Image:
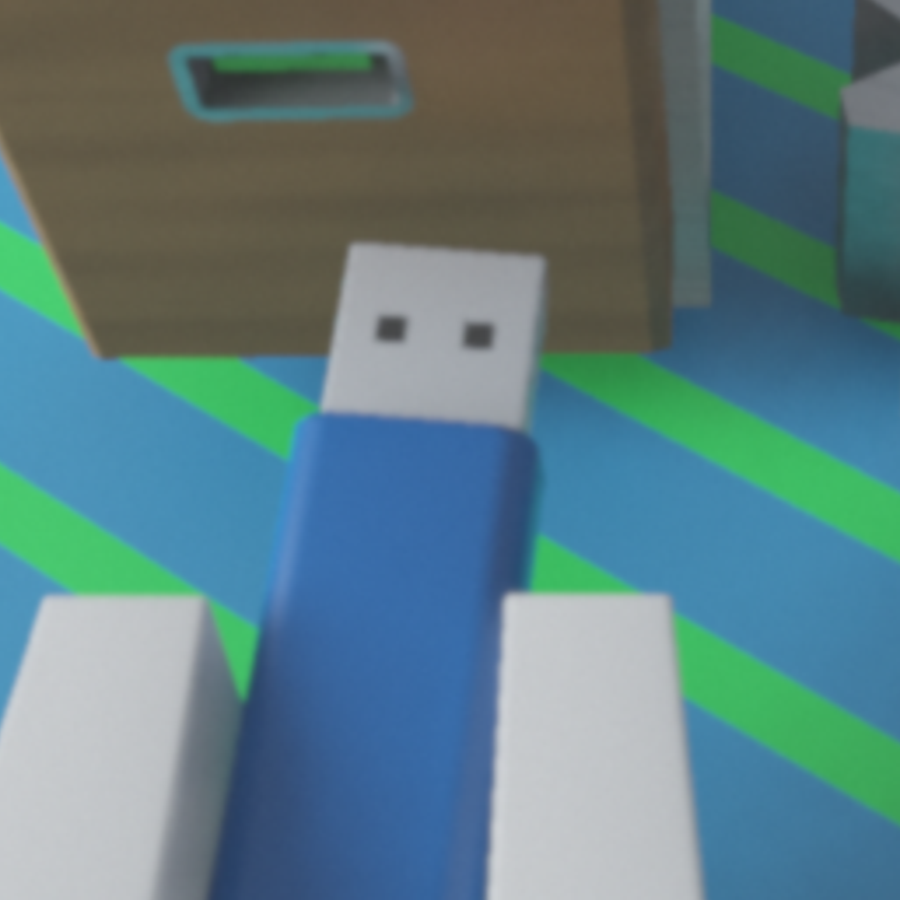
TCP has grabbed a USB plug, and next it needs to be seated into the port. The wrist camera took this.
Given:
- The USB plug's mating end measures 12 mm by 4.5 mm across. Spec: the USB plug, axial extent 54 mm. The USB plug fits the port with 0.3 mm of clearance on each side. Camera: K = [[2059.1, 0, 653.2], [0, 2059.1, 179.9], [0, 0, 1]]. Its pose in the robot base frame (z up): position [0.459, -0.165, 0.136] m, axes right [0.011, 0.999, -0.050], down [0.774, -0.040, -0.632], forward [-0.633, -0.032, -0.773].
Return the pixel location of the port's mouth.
(292,81)
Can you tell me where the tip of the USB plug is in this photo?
(452,263)
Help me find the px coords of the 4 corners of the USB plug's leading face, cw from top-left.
(351,240), (545,254), (550,286), (362,272)
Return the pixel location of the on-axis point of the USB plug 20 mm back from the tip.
(403,575)
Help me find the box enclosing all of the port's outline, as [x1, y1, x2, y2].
[183, 51, 399, 109]
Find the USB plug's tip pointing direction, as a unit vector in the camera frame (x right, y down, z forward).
[0.09, -0.88, 0.47]
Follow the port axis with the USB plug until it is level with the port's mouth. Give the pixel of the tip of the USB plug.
(462,164)
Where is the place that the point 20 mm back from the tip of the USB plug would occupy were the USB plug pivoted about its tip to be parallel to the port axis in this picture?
(423,549)
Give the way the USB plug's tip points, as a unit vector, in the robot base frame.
[-0.98, 0.11, 0.19]
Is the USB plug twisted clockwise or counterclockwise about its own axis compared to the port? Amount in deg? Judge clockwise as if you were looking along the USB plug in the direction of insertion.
2° clockwise
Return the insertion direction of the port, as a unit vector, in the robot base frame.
[-1.00, 0.03, 0.00]
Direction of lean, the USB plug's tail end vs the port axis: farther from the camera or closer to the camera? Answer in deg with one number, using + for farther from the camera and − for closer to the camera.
12
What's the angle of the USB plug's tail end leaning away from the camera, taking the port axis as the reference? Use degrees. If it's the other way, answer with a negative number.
12
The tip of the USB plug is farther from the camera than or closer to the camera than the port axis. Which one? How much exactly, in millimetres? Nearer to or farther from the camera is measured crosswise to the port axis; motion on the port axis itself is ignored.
6 mm farther
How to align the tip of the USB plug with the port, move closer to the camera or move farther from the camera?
closer
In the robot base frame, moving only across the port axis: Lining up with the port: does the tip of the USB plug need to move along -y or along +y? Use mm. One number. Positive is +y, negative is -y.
-10
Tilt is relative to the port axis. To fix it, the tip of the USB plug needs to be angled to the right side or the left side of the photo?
It needs to be angled to the left side.
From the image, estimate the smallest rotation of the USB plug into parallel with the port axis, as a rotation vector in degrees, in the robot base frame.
[0, -11, 5]
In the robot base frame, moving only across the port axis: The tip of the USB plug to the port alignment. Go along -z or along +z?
+z
